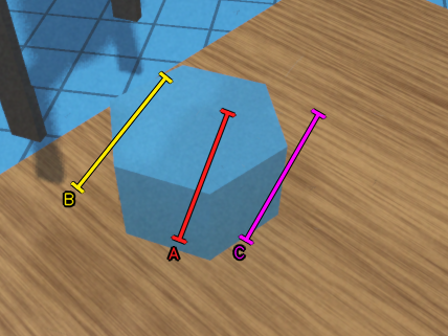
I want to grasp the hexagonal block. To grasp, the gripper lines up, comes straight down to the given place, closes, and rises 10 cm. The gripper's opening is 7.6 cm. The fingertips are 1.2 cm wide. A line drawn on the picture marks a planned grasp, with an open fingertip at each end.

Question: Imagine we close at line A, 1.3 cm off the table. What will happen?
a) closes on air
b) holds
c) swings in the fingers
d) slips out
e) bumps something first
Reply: b
